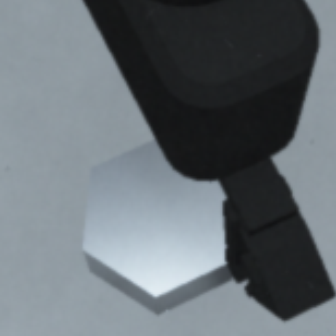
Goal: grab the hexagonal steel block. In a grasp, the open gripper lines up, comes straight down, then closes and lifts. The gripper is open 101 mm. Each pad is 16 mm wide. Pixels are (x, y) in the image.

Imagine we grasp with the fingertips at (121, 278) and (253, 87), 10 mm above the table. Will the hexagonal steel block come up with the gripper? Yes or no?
No
